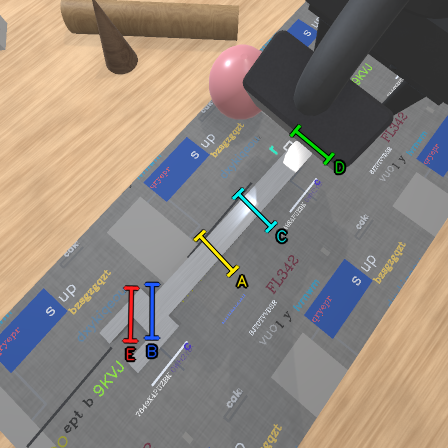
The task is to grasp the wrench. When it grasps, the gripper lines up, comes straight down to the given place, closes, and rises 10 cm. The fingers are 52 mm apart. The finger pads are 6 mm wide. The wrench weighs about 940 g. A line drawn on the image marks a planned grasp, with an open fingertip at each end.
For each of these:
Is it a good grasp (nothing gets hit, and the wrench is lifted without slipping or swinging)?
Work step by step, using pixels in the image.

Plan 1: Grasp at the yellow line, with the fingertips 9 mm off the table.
Open fingertips: (199, 235) and (232, 271)
Way in: clear.
The fingers overlap it by 5 mm from their tips.
Width at the pads: 24 mm
Once gripped, the pads press on it about 5° from head-on.
Weight: about 940 g
Center of mass: (211, 250), 1 mm horizontally from the middle of where it's gripped
The pads can hold that.
Answer: Yes
